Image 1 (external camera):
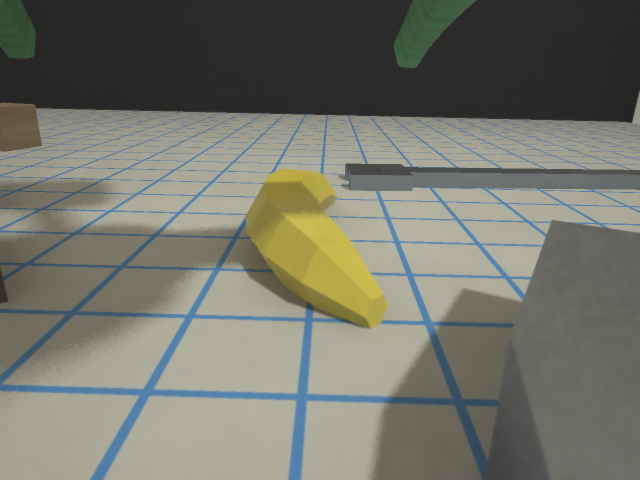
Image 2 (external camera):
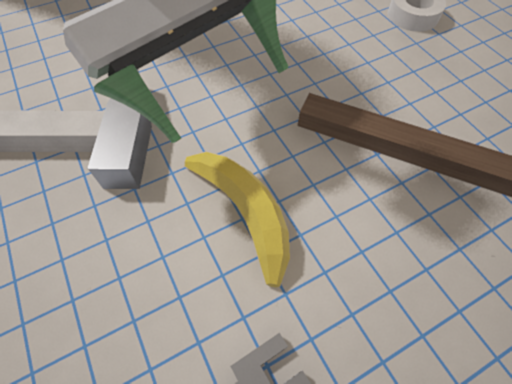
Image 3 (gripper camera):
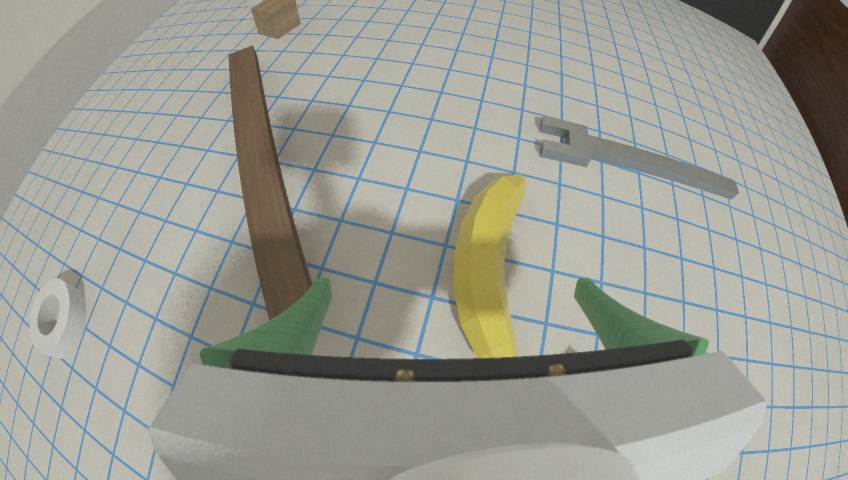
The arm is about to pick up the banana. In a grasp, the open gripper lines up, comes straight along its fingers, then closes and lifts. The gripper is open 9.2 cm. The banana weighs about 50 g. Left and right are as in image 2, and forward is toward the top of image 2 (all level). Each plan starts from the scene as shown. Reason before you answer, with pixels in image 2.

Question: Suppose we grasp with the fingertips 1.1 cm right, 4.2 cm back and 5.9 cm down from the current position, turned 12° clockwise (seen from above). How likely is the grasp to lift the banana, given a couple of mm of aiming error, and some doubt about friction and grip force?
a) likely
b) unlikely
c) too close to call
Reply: Open fingertips: (197, 225) and (299, 172)
Their height above the table: 1.1 cm
Way in: clear.
The fingers overlap it by 2.6 cm from their tips.
Width at the pads: 2.9 cm
Once gripped, the pads press on it about 5° from head-on.
Weight: about 50 g
Center of mass: (245, 201)
The pads can hold that.
Answer: a

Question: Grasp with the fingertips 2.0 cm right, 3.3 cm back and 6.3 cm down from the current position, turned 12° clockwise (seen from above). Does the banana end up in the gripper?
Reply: Open fingertips: (210, 217) and (308, 166)
Their height above the table: 0.6 cm
Way in: clear.
The fingers overlap it by 3.2 cm from their tips.
Width at the pads: 2.7 cm
Once gripped, the pads press on it head-on.
Weight: about 50 g
Center of mass: (245, 201)
The pads can hold that.
Answer: Yes
